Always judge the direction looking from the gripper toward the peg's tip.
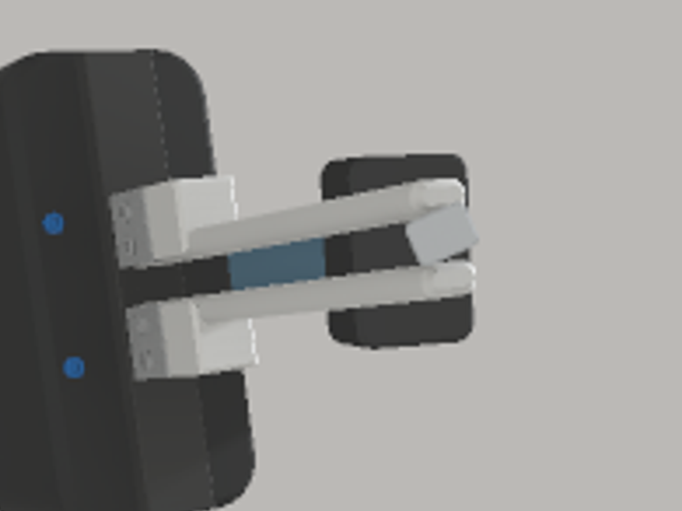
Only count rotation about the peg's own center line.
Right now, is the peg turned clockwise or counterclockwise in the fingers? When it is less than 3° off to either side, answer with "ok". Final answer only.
Clockwise

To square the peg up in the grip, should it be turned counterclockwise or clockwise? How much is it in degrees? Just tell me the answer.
16° counterclockwise
